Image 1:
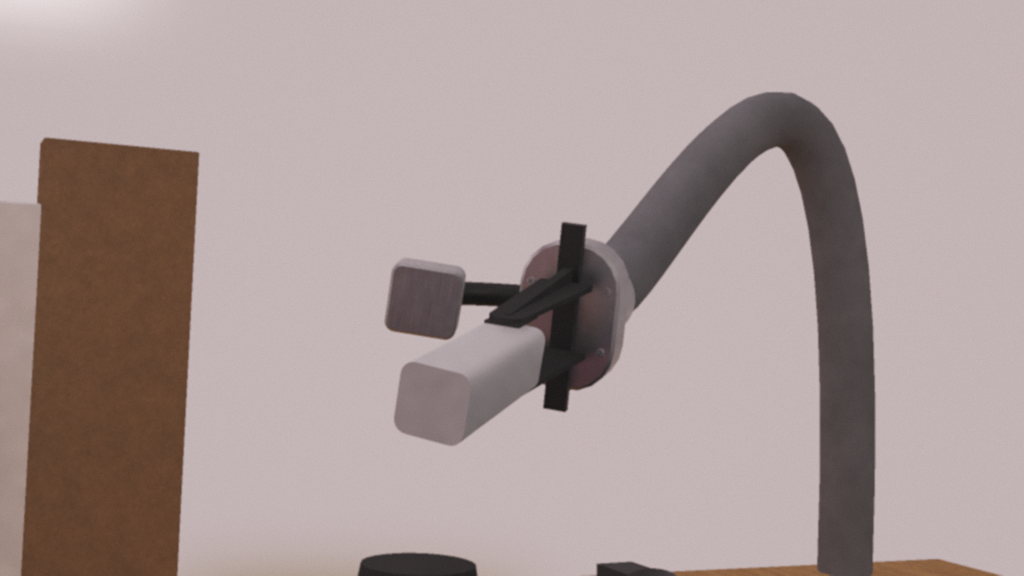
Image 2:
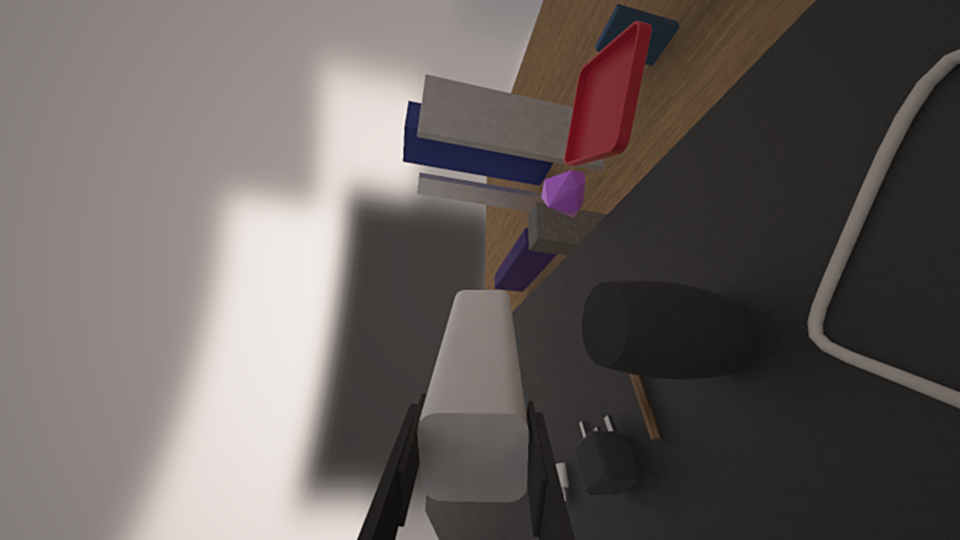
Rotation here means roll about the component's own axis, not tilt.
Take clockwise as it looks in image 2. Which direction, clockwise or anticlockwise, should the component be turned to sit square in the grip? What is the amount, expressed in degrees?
clockwise, 4°

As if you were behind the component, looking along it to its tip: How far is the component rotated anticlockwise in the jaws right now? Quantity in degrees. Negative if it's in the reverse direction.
+4

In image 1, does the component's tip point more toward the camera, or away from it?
toward
